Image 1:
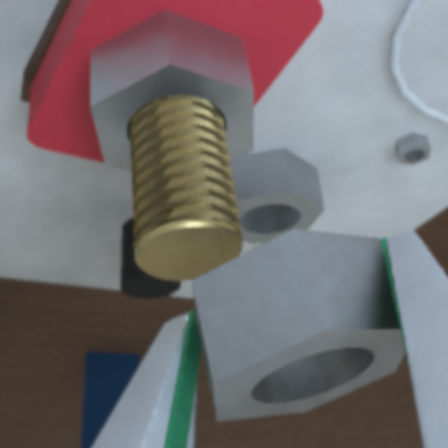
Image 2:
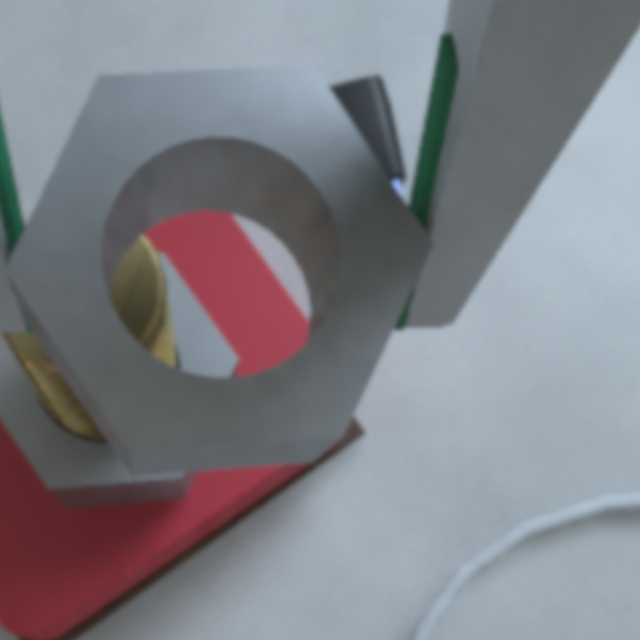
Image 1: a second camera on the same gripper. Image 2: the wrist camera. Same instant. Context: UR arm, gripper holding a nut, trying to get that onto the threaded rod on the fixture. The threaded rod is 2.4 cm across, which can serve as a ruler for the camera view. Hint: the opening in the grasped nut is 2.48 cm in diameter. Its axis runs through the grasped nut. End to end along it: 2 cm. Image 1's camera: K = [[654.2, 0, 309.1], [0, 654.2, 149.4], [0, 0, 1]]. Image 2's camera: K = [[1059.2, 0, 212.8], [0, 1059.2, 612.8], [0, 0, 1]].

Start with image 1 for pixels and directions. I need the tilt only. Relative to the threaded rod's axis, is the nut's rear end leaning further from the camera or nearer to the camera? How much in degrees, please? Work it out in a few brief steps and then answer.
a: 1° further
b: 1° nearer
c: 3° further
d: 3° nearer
If it were straight, the nut would be seen about 62° from end-on
It's seen about 65° from end-on
Its rear end leans 65 - 62 = 3° further from the camera, so its leading end points nearer to the camera
Answer: c
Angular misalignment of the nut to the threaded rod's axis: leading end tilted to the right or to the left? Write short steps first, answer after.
Leading end at x=285, y=283
20 mm back along its center line: x=313, y=374
If it were straight, that would be at x=304, y=375
The difference has a component of 9.5 px to the right
At about 5.2 px/mm, that's 9.5 / 5.2 = 1.8 mm
Its rear end leans asin(1.8 / 20) = 5° that way, so its leading end points to the left
Answer: Left
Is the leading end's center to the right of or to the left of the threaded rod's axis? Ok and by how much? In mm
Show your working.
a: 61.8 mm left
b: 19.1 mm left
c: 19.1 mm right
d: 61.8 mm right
Leading end at x=285, y=283, threaded rod at x=190, y=255
Gap along the axis ≈ 10.6 mm
Pushed straight on, it lands at x=277, y=240
Its miss has a component of 88.1 px to the right
Scale that way ≈ 4.62 px/mm
Offset = 88.1 / 4.62 = 19.1 mm
Answer: c
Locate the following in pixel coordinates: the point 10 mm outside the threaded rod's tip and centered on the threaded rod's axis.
x=194, y=296
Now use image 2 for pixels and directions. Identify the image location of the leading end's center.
x=209, y=312
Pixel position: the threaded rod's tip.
x=76, y=288
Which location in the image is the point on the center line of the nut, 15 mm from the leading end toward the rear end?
x=218, y=273
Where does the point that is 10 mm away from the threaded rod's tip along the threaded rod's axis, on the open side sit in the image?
x=65, y=257
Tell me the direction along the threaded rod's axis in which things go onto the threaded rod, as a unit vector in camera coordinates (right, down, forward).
[0.01, 0.07, 1.00]
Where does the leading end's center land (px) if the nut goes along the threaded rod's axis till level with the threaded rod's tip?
x=210, y=340
